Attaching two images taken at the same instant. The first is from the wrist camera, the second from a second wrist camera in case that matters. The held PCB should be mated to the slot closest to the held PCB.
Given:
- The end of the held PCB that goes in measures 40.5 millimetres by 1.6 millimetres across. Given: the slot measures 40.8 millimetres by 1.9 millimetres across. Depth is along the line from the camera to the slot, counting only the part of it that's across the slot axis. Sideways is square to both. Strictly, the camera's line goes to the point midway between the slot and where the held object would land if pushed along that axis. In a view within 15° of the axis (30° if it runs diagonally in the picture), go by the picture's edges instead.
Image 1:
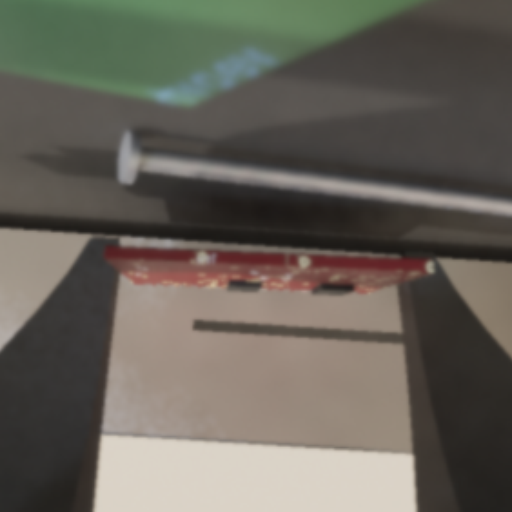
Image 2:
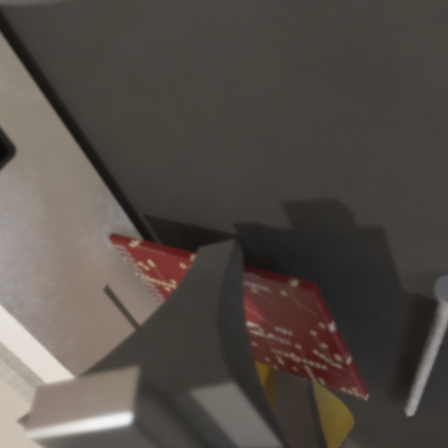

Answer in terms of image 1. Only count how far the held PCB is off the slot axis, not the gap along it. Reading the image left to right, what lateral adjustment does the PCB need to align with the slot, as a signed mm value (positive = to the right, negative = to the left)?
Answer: +10.4 mm
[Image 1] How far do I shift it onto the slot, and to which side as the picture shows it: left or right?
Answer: 10.4 mm to the right
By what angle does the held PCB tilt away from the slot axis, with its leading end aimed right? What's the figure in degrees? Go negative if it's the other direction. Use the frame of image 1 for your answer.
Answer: 0
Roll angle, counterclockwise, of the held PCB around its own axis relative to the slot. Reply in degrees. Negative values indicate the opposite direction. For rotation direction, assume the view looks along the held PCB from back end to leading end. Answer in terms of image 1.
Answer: 1
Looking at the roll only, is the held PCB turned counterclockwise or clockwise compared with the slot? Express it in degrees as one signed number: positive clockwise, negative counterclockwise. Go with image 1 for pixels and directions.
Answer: -1
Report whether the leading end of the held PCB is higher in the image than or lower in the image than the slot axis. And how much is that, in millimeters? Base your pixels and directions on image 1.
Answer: 8.0 mm higher
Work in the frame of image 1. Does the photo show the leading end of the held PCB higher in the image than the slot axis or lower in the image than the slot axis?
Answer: Higher
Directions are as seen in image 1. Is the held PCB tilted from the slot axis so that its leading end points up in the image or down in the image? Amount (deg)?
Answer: 0°
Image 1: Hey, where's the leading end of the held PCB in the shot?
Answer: [250, 284]
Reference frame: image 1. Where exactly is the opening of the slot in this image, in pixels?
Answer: [308, 332]
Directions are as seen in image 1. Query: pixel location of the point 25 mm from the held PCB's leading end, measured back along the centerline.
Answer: [258, 274]
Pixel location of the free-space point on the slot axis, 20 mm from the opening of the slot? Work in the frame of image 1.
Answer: [322, 330]
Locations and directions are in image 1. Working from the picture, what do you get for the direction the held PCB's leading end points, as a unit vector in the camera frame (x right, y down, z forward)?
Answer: [-0.04, 0.29, 0.96]
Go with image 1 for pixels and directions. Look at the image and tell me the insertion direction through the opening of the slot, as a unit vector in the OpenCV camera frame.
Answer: [-0.04, 0.29, 0.96]
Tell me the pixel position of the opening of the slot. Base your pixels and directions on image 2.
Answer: [145, 336]
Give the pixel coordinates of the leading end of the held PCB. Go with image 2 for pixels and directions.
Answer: [151, 288]
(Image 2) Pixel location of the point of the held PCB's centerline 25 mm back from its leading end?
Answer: [235, 314]
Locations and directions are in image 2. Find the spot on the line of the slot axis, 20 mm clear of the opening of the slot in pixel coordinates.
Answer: [208, 359]
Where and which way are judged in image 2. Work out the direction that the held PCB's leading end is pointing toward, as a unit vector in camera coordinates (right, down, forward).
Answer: [-0.81, -0.13, 0.57]
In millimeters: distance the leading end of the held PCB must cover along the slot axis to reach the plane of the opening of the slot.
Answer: 2.9 mm
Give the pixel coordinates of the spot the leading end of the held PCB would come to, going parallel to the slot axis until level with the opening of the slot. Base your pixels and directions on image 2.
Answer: [142, 286]
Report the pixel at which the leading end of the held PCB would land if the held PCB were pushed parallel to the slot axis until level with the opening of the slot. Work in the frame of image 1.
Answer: [249, 286]
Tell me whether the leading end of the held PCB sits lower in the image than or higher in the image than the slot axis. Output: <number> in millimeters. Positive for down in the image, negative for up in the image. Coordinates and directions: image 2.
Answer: -10.9
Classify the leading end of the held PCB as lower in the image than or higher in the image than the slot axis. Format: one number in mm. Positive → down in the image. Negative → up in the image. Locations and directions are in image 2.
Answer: -10.9
